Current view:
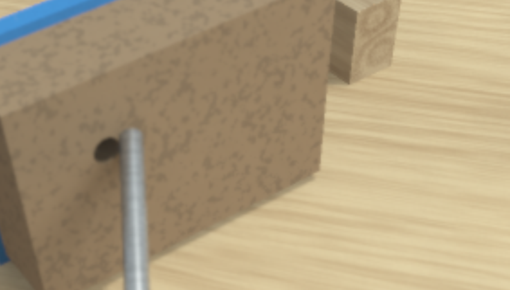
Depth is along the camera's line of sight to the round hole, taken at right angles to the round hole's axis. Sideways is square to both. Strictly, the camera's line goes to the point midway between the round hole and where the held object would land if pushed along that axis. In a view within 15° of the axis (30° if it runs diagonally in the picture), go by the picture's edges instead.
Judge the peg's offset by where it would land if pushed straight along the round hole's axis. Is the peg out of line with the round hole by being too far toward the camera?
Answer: No
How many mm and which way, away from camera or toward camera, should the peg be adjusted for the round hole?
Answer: 0.8 mm toward the camera.
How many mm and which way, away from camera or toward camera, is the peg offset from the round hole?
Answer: 0.8 mm away from the camera.
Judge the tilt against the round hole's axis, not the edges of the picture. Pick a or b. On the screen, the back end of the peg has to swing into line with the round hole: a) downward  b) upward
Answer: b
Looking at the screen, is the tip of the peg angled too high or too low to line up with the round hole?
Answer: Too high
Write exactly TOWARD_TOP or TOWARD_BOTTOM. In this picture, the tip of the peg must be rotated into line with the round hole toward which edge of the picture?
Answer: TOWARD_BOTTOM
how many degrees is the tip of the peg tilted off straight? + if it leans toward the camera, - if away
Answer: -4°
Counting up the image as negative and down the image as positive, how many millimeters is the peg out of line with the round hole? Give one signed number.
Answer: -5.1 mm
